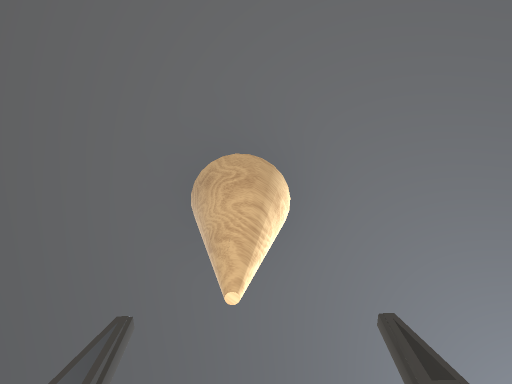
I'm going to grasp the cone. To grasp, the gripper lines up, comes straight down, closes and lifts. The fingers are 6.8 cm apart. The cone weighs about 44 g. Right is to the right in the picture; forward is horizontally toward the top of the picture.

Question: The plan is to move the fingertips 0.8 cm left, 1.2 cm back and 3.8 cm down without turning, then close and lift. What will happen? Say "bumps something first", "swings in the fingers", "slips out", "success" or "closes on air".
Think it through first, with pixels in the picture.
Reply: Open fingertips: [147, 282] and [323, 280]
Their height above the table: 6.5 cm
Way in: clear.
The fingers overlap it by 0.9 cm from their tips.
They meet a corner or a slope.
That's too steep for friction to hold.
Answer: slips out

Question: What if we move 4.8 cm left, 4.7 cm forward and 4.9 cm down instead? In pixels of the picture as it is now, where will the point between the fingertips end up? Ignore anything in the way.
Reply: [120, 124]

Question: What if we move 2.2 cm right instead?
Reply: [334, 320]

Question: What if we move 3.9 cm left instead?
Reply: [117, 321]

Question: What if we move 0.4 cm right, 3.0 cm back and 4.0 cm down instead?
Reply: [264, 315]
